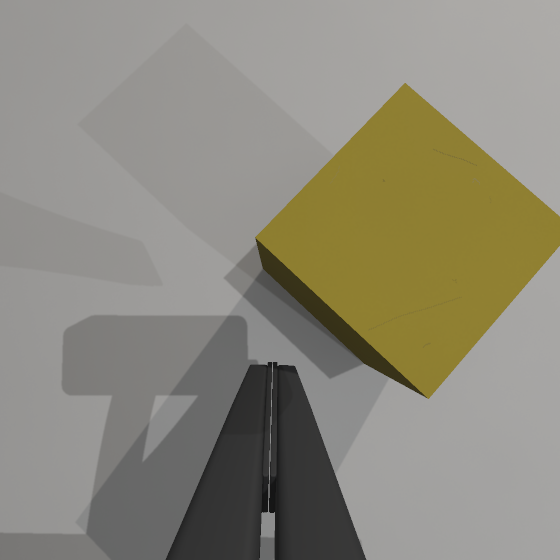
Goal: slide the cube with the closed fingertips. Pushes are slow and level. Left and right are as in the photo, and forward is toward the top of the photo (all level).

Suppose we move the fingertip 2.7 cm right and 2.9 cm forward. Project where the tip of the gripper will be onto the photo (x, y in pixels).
(363, 277)

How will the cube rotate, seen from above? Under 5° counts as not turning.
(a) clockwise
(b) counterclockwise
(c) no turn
c
